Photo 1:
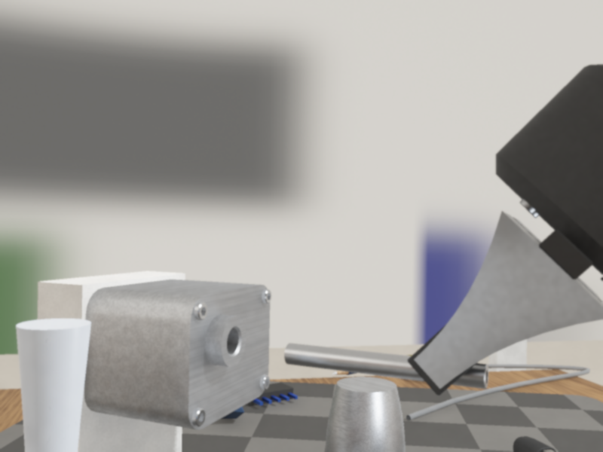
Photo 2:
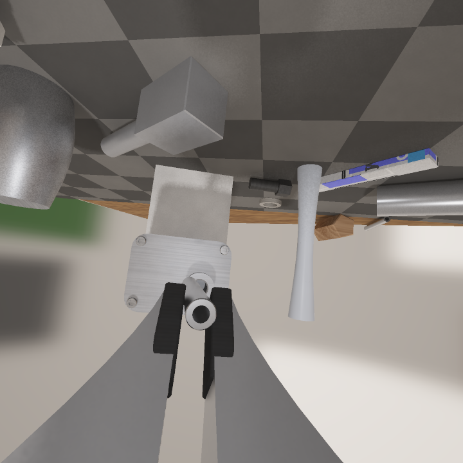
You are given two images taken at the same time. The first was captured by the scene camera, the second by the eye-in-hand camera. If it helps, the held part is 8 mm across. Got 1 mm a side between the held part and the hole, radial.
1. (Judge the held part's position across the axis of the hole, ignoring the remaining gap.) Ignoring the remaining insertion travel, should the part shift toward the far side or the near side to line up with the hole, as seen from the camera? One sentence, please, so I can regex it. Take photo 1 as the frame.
It should shift toward the near side.

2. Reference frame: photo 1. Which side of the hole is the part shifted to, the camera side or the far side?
The far side, 6.9 mm.

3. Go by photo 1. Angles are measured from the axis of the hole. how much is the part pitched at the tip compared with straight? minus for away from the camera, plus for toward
-3°

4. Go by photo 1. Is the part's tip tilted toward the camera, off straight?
No.

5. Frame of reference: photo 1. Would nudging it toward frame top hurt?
No

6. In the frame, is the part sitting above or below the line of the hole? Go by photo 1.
Below
